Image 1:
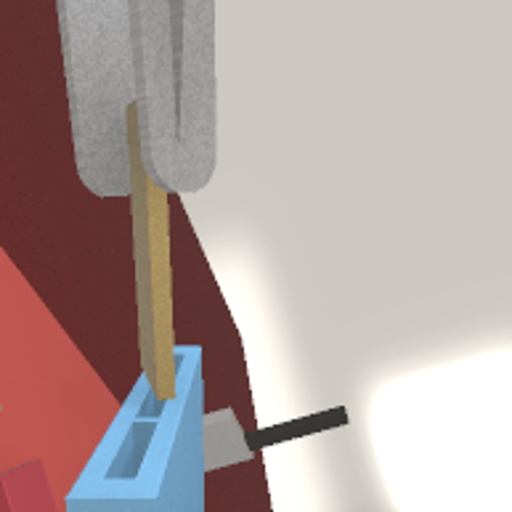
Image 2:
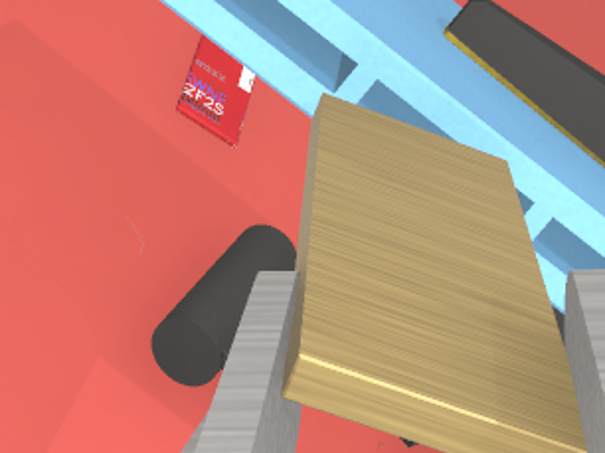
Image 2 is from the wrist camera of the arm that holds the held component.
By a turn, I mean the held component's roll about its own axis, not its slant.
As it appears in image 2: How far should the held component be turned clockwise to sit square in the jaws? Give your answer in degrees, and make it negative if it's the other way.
-23
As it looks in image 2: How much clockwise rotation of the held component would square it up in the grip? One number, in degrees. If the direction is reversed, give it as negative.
-23
